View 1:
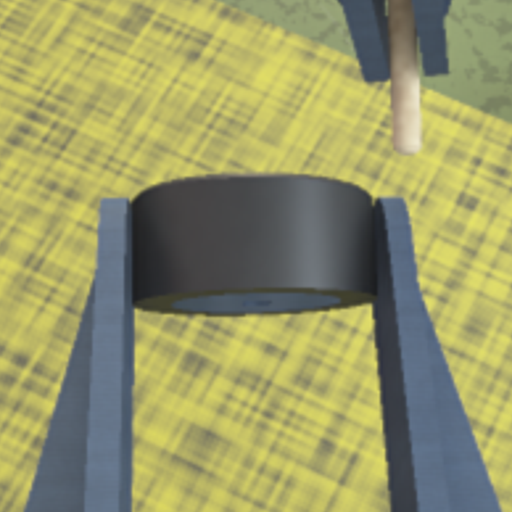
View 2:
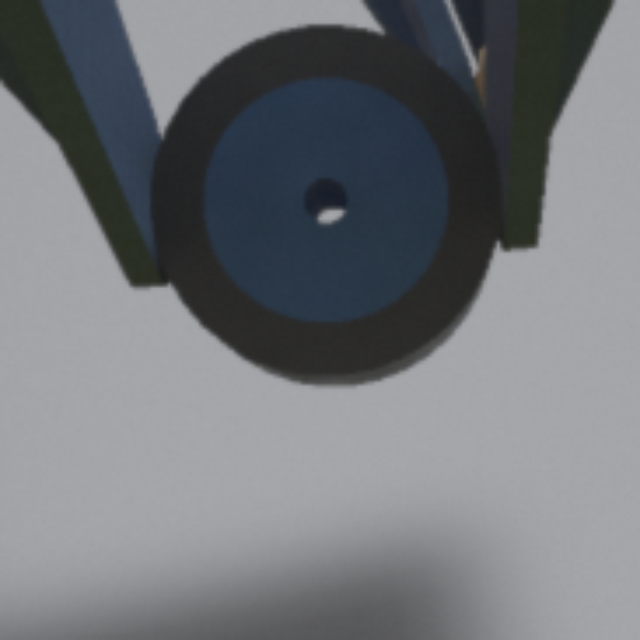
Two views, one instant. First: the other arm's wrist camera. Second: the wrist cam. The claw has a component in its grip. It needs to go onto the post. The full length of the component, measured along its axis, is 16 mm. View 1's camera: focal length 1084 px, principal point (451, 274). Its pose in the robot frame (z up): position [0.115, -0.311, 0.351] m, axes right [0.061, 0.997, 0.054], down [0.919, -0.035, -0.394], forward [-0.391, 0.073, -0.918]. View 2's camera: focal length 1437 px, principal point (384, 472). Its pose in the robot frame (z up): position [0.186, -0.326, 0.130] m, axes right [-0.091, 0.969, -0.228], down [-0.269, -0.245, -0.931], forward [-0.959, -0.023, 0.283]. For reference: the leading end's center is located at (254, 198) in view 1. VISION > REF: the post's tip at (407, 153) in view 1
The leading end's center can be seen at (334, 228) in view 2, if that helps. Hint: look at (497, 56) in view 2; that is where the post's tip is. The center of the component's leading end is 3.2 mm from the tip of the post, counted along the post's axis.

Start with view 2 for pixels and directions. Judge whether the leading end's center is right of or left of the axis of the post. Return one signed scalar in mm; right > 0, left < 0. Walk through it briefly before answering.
Leading end at (334, 228), post at (497, 56)
Gap along the axis ≈ 3.2 mm
Pushed straight on, it lands at (336, 232)
Its miss has a component of 161.0 px left
Scale that way ≈ 8.7 px/mm
Offset = 161.0 / 8.7 = 18.5 mm
Final answer: -18.5
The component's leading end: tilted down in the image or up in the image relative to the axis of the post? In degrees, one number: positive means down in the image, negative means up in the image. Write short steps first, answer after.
Leading end at (334, 228)
10 mm back along its center line: (329, 211)
If it were straight, that would be at (329, 215)
The difference has a component of 4.0 px up in the image
At about 9.47 px/mm, that's 4.0 / 9.47 = 0.4 mm
Its back end leans asin(0.4 / 10) = 2° that way, so its leading end points down in the image
Final answer: 2
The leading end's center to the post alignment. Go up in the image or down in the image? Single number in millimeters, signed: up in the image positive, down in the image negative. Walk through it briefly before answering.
Leading end at (334, 228), post at (497, 56)
Gap along the axis ≈ 3.2 mm
Pushed straight on, it lands at (336, 232)
Its miss has a component of 176.0 px down in the image
Scale that way ≈ 8.75 px/mm
Offset = 176.0 / 8.75 = 20.1 mm
Final answer: 20.1
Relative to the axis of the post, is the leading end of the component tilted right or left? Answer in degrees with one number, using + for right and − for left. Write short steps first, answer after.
Leading end at (334, 228)
10 mm back along its center line: (329, 211)
If it were straight, that would be at (329, 215)
The difference has a component of 0.6 px left
At about 9.42 px/mm, that's 0.6 / 9.42 = 0.1 mm
Its back end leans asin(0.1 / 10) = 1° that way, so its leading end points right
Final answer: 1
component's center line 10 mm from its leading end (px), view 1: (256, 263)
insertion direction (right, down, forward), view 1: [-0.04, -0.99, 0.09]
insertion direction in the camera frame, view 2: [0.02, -0.03, 1.00]
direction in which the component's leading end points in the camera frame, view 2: [0.02, 0.01, 1.00]
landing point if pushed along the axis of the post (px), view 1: (254, 177)
